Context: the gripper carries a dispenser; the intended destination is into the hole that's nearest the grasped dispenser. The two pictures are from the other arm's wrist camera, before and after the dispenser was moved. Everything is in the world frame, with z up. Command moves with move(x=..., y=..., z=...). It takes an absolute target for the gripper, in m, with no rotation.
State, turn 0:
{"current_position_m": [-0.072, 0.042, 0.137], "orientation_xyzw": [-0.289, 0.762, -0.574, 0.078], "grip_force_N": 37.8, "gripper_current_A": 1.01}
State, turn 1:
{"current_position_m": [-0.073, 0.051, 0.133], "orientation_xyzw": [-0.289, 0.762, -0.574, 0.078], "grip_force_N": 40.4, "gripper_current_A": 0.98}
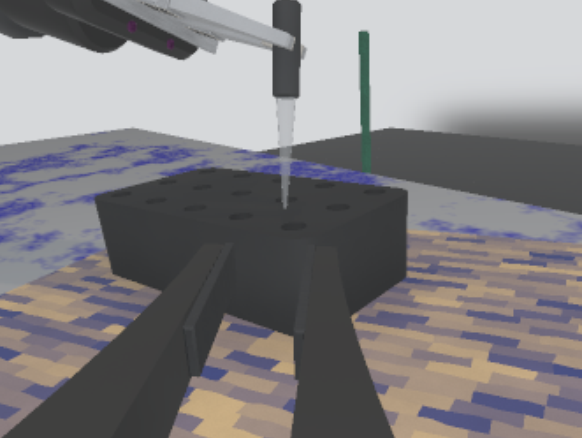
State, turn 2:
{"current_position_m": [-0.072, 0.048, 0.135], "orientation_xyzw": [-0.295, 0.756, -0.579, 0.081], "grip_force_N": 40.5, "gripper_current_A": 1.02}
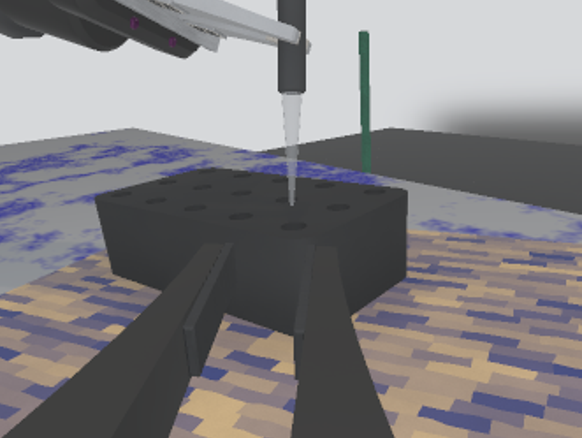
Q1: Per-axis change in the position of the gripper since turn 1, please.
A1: [0.001, -0.003, 0.002]
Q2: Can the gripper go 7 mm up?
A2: move(x=-0.072, y=0.048, z=0.142)
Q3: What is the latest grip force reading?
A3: 40.5 N
